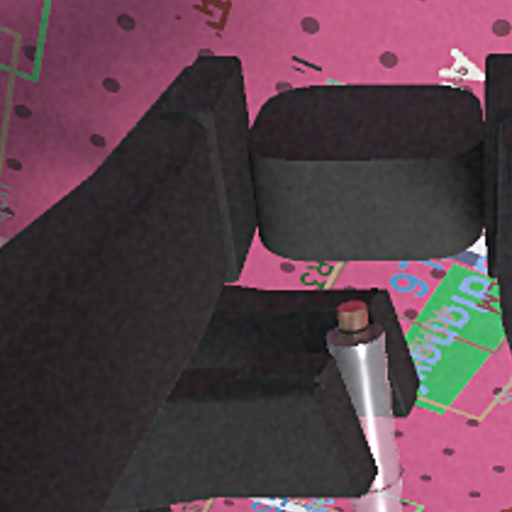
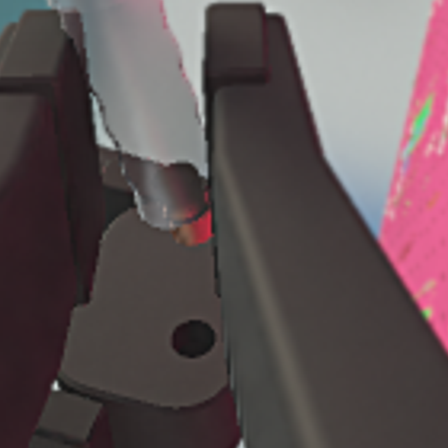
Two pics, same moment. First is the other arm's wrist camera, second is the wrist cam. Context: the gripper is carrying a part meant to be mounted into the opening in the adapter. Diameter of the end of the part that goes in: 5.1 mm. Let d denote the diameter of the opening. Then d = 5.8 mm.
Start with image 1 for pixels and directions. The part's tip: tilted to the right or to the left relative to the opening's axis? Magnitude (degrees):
3° left
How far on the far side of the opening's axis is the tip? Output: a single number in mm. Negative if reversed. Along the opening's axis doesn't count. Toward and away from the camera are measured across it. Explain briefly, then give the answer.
Image 1: tip at [351, 306], opening at [343, 197]
Image 2: tip at [195, 230], opening at [193, 338]
Let g be the gap along the axis, d the offset away from image 1's camera, and s the offset to the right in image 1
s ≈ 0.0 mm
In image 1 it looks 18.8 mm out along the axis: 0.87 g - 0.5 d = 18.8
In image 2 it looks 1.7 mm across the axis (right is positive): 0.82 d + 0.57 s = 1.7
Solving: g = 22.8 mm, d = 2.1 mm
So: 2.1
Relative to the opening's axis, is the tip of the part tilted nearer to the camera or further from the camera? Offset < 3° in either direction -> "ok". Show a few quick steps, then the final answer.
Tip at [351, 306]
30 mm back along its center line: [371, 462]
If it were straight, that would be at [361, 435]
The difference has a component of 33.0 px nearer to the camera
At about 4.18 px/mm, that's 33.0 / 4.18 = 7.9 mm
Its rear end leans asin(7.9 / 30) = 15° that way, so its tip points further from the camera
So: Further
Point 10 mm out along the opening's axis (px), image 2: [187, 292]
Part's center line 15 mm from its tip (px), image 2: [155, 126]
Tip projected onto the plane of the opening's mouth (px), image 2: [207, 344]
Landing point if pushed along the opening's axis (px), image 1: [342, 190]
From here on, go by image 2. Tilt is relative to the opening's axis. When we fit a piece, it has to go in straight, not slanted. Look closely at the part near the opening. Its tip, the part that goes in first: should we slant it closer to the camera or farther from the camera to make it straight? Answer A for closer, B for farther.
B
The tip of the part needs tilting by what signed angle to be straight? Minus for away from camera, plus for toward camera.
-11°
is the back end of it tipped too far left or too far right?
left
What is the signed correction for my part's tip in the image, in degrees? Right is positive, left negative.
-11°
